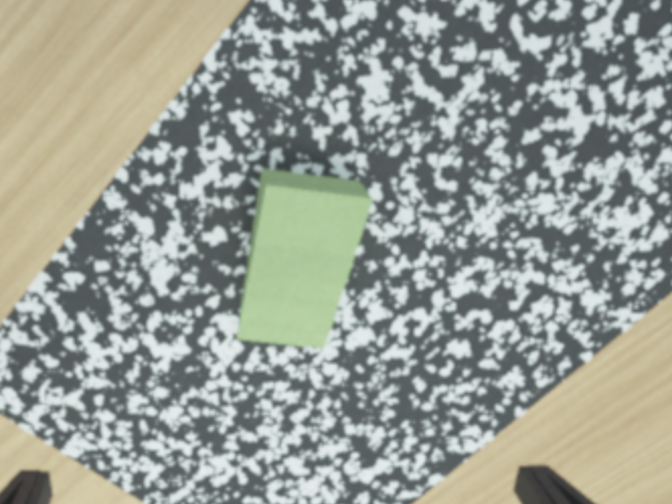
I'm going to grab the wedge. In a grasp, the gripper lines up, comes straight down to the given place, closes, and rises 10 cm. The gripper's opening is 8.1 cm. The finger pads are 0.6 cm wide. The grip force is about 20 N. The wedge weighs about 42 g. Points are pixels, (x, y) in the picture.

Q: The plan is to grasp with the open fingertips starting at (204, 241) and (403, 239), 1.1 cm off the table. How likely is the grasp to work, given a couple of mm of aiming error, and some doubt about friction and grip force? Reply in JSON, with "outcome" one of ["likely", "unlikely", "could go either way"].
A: {"outcome": "likely"}
